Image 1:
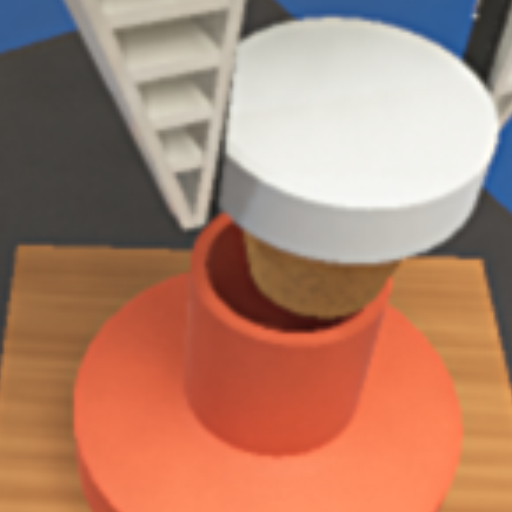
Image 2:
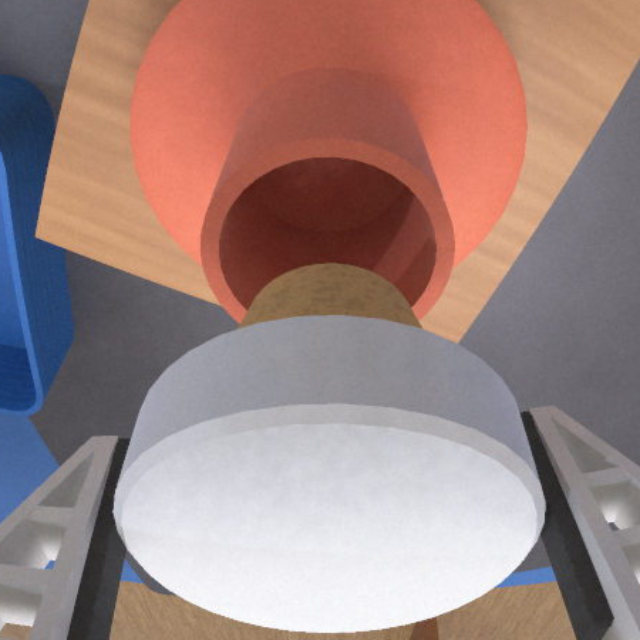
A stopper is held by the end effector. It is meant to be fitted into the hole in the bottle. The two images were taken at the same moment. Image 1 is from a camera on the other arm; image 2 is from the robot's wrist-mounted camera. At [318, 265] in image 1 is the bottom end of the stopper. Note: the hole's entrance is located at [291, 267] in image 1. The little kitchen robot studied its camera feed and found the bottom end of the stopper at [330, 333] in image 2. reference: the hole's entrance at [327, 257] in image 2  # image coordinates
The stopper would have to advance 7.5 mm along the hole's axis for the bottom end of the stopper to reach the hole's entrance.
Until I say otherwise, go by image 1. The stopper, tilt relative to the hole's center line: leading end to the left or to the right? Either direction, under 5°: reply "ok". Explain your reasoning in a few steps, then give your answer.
Leading end at [318, 265]
30 mm back along its center line: [348, 117]
If it were straight, that would be at [348, 117]
The difference has a component of 0.0 px to the right
At about 7.19 px/mm, that's 0.0 / 7.19 = 0.0 mm
Its back end leans asin(0.0 / 30) = 0° that way
Answer: ok
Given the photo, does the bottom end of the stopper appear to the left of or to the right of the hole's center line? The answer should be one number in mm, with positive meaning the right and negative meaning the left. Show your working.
Leading end at [318, 265], hole at [291, 267]
Gap along the axis ≈ 7.5 mm
Pushed straight in, it lands at [312, 295]
Its miss has a component of 25.5 px to the right
Scale that way ≈ 5.92 px/mm
Offset = 25.5 / 5.92 = 4.3 mm
Answer: 4.3
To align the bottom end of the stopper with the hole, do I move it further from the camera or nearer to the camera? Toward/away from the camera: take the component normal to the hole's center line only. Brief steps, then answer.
Image 1: leading end at [318, 265], hole at [291, 267]
Image 2: leading end at [330, 333], hole at [327, 257]
Let g be the gap along the axis, d the offset away from image 1's camera, and s the offset to the right in image 1
s ≈ 4.3 mm
In image 1 it looks 1.1 mm out along the axis: 0.7 g + 0.72 d - 0.01 s = 1.1
In image 2 it looks 10.0 mm out along the axis: 0.54 g - 0.69 d + 0.47 s = 10.0
Solving: g = 7.5 mm, d = -5.7 mm
Answer: Further
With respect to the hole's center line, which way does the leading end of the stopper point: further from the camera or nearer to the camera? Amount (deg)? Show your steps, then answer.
If it were straight, the stopper would be seen about 44° from end-on
It's seen about 44° from end-on
Its back end leans 44 - 44 = 0°
Answer: 0°
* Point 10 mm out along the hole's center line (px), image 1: [298, 226]
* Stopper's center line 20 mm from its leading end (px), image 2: [329, 452]
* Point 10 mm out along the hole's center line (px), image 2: [327, 302]
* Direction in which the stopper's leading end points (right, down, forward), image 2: [0.01, -0.51, 0.86]
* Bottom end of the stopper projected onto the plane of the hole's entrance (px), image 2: [330, 299]
